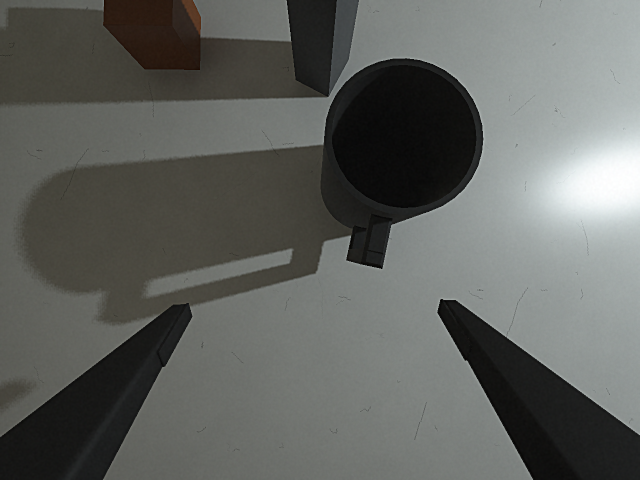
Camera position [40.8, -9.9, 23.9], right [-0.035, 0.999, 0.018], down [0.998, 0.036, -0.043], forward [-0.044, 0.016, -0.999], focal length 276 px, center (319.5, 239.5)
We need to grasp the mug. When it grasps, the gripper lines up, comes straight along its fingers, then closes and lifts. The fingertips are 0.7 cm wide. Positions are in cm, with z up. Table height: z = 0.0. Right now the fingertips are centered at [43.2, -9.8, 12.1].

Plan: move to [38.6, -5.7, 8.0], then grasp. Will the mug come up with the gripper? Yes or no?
Yes

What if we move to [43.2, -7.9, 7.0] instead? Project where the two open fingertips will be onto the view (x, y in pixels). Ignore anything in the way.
[262, 292] and [432, 290]

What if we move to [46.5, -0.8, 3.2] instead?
[365, 334] and [503, 331]

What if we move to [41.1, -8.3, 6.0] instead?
[260, 258] and [420, 256]

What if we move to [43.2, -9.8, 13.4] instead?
[176, 316] and [452, 311]

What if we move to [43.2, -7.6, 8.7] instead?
[260, 297] and [450, 294]

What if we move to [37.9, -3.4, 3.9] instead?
[334, 215] and [476, 214]

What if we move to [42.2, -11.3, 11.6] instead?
[163, 284] and [401, 281]
